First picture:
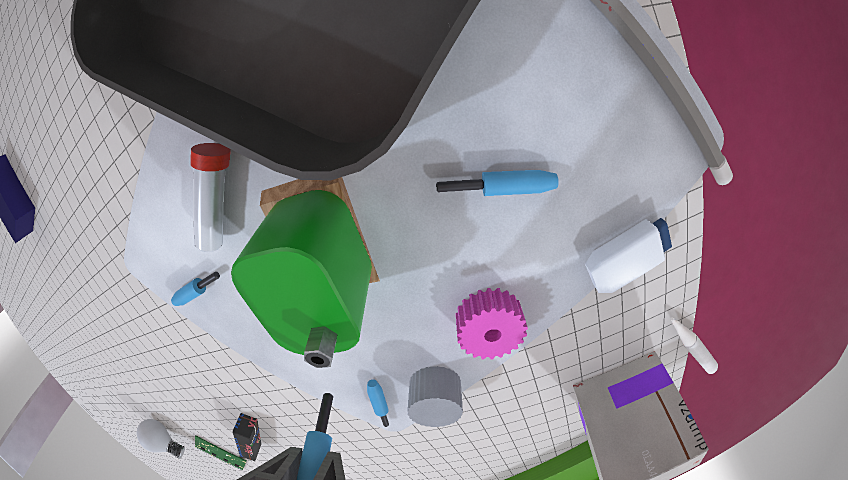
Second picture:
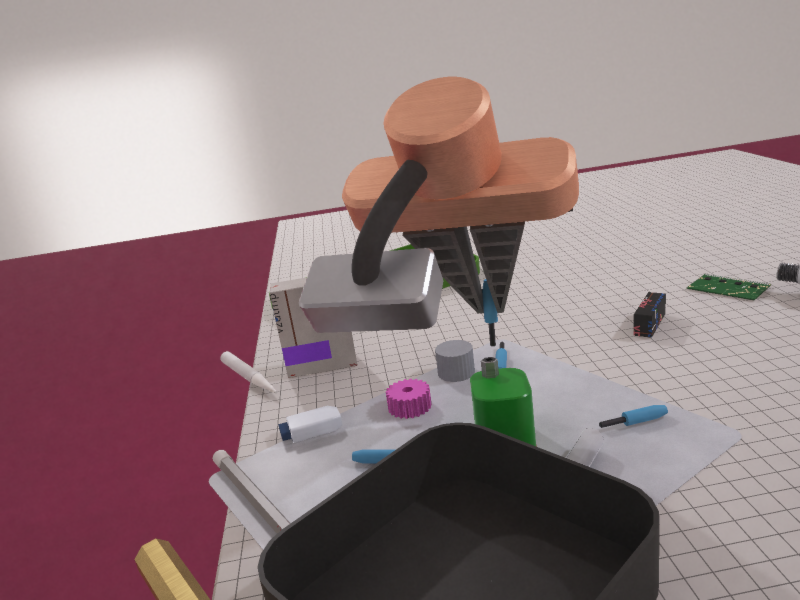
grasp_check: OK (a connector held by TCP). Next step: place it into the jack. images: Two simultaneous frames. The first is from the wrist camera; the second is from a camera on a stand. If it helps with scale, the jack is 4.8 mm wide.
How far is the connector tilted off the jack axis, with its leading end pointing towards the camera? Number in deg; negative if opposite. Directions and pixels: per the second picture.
-0.4

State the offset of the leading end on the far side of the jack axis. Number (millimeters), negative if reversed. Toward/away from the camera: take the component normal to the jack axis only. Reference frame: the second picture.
19.5

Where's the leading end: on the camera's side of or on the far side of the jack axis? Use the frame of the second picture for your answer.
Far side

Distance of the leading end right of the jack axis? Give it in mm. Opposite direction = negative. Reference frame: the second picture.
3.5

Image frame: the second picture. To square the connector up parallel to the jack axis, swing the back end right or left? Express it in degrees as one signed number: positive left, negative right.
1.2
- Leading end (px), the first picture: [328, 394]
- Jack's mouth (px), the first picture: [317, 360]
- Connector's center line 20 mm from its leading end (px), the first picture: [318, 441]
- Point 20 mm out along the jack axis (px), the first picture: [305, 410]
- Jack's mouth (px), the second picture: [489, 359]
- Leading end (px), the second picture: [493, 345]
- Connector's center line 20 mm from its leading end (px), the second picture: [491, 318]
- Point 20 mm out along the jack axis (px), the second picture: [486, 330]
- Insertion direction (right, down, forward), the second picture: [0.12, 0.96, 0.26]
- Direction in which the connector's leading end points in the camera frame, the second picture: [0.10, 0.96, 0.27]
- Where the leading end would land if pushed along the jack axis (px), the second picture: [493, 348]
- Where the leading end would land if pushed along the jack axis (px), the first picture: [329, 389]
